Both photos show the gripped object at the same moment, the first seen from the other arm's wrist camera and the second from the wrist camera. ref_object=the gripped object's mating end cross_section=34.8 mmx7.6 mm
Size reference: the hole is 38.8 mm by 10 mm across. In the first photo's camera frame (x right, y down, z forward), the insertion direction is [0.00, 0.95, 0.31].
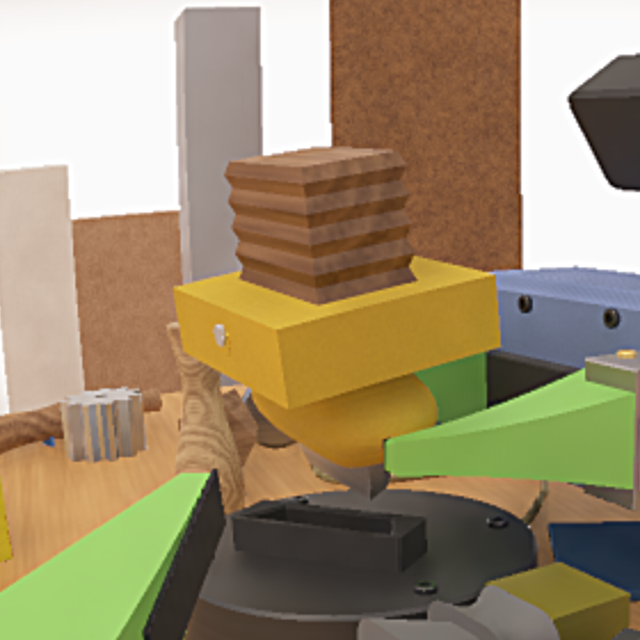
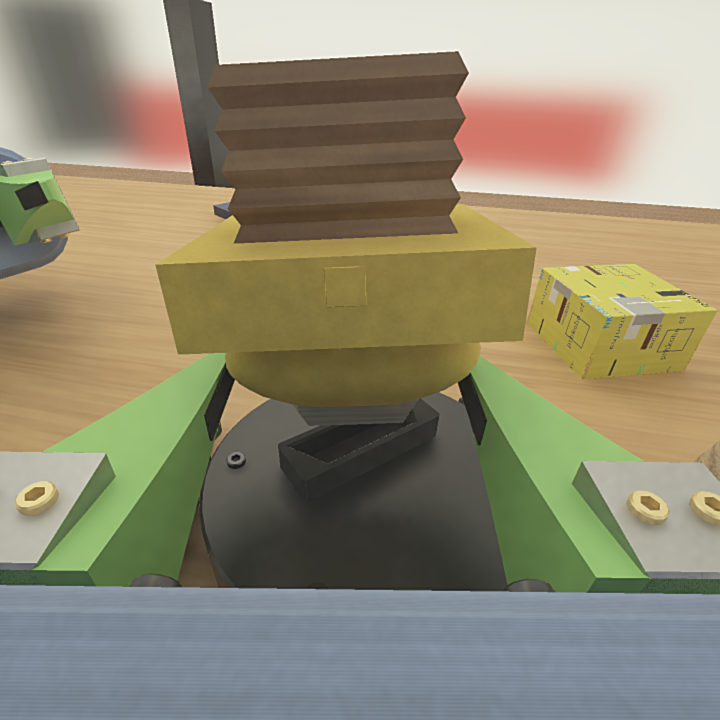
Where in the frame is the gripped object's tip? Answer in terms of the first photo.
(350, 476)
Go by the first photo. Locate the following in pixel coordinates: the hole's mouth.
(326, 517)
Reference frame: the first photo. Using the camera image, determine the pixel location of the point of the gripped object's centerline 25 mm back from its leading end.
(335, 372)
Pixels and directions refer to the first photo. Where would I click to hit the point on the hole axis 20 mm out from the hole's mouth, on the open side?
(321, 433)
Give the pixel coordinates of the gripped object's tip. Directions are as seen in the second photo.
(355, 416)
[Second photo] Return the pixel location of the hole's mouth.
(362, 428)
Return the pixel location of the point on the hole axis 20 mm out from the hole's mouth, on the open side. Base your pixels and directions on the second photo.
(365, 369)
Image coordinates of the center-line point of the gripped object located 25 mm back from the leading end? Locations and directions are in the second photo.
(351, 323)
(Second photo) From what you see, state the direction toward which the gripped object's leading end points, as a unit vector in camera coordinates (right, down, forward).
[0.05, 0.89, 0.45]
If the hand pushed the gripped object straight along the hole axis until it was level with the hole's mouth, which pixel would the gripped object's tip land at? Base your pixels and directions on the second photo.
(354, 443)
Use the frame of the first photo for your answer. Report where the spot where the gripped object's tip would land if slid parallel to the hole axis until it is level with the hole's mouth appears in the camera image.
(352, 515)
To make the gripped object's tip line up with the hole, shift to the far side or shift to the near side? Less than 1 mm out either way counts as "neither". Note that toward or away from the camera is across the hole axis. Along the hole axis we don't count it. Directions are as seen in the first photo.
neither
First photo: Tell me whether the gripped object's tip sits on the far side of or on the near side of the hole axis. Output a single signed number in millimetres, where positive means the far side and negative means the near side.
1
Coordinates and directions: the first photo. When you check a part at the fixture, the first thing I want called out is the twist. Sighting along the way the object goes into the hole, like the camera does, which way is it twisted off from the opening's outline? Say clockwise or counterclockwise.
clockwise
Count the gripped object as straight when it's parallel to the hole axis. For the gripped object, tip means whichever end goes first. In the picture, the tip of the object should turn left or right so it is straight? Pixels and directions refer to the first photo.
left
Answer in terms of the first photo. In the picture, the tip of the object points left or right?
right
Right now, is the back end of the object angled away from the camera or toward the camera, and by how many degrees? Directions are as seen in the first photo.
Toward the camera, 7 degrees
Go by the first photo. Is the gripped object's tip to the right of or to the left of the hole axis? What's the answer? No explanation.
Right
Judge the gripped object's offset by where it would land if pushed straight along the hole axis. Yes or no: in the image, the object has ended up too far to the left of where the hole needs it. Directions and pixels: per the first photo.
No
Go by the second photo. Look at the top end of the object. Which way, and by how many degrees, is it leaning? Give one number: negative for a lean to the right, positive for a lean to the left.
+4°
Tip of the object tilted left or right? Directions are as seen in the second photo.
Right
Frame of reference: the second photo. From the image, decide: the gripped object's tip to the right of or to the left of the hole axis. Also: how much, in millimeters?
2 mm left
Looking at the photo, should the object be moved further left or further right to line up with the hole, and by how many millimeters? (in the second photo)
Further right, 2 mm
